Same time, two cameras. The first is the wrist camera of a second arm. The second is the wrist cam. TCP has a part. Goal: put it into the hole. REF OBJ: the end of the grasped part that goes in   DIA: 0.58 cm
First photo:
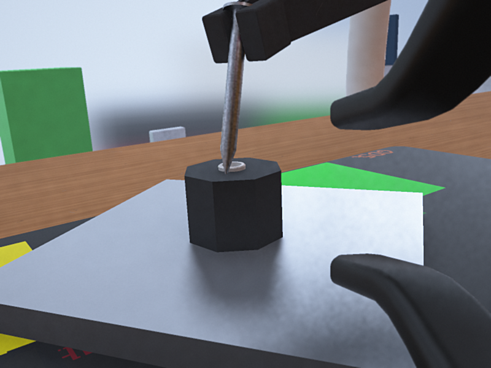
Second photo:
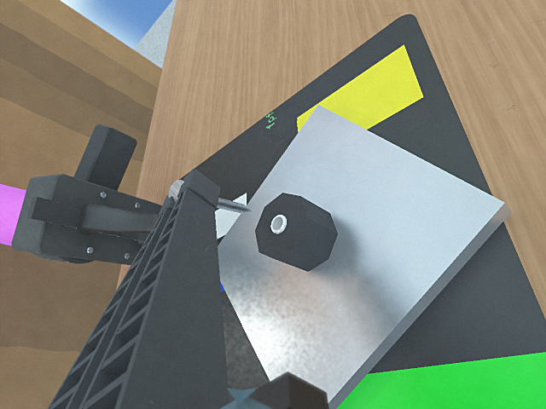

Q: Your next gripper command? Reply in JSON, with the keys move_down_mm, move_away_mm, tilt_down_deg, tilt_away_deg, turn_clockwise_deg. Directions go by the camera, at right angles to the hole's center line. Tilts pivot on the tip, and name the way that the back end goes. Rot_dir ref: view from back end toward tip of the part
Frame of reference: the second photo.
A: {"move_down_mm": 0.1, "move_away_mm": -24.7, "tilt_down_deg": -7, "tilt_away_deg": 15, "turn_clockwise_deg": 0}
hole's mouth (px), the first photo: [231, 164]
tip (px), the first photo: [226, 174]
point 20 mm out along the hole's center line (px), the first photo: [229, 115]
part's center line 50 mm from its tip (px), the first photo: [238, 33]
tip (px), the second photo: [251, 210]
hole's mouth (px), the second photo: [277, 223]
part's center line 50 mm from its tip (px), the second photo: [190, 195]
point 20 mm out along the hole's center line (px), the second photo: [251, 211]
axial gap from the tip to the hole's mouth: 2 mm
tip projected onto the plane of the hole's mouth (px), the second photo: [253, 212]
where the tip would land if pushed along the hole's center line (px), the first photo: [226, 180]
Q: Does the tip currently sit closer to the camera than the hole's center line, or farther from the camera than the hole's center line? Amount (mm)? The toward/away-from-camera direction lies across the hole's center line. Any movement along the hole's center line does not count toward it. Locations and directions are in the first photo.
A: closer, 25 mm
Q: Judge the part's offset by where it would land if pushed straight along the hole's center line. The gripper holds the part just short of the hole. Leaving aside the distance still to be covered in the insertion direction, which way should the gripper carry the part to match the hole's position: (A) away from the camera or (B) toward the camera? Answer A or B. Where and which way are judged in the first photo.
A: A
